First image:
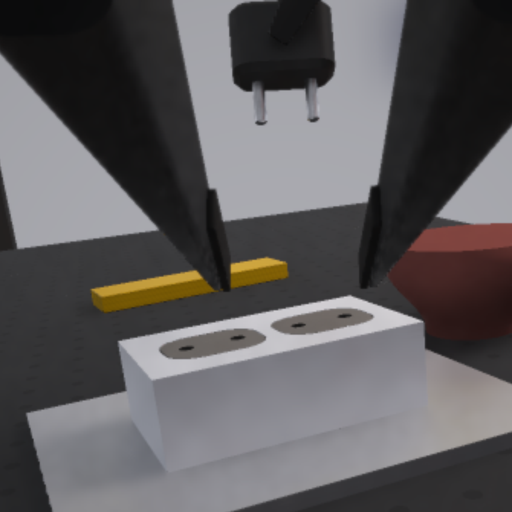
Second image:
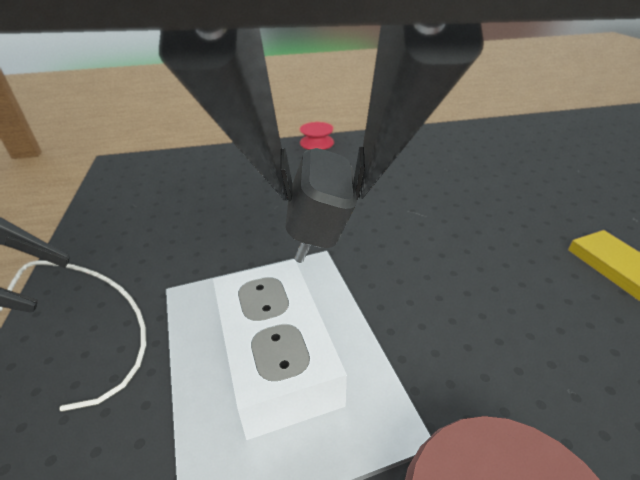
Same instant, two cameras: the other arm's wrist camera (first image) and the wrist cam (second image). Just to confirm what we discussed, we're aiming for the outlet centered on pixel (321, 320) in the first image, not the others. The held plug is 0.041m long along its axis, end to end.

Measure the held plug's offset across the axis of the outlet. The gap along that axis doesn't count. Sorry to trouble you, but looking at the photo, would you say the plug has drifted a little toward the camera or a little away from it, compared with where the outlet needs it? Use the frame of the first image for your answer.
away
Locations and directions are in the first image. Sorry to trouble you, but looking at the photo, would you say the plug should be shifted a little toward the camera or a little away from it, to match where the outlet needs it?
toward
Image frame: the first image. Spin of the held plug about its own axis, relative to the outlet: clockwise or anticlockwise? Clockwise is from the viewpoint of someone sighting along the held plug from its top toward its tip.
Clockwise
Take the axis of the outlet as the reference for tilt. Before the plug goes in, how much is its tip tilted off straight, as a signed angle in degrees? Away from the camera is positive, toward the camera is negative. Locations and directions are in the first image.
-20.7°
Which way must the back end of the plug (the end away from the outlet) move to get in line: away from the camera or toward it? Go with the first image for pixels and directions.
Toward it
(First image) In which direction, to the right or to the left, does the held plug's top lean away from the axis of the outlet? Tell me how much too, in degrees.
Right, 1.0°
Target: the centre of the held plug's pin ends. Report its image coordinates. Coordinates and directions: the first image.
x=287, y=122
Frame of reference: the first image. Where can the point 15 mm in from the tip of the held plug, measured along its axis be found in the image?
x=284, y=81
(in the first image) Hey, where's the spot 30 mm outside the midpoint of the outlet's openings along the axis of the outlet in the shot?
x=314, y=239
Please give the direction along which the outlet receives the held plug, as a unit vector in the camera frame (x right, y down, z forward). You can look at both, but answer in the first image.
[0.10, 0.95, 0.30]
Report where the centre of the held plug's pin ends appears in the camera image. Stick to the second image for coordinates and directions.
x=299, y=245
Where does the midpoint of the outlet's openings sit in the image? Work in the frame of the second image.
x=279, y=350
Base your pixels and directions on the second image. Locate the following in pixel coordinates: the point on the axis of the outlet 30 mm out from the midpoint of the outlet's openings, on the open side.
x=275, y=314
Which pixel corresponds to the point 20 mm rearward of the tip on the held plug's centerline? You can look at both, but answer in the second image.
x=314, y=212
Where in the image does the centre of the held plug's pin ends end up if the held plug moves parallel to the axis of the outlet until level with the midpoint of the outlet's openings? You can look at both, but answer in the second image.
x=306, y=343
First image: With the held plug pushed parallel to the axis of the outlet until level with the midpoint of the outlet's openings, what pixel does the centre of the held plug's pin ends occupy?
x=306, y=313
